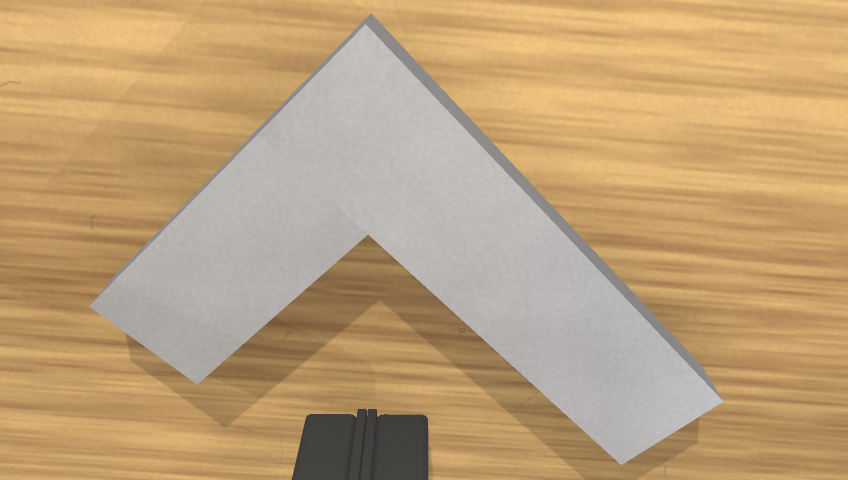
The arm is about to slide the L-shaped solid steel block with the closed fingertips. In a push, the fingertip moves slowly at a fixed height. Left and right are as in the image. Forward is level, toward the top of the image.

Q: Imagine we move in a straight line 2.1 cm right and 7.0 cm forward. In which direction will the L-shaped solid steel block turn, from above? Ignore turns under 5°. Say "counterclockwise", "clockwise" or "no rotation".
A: counterclockwise
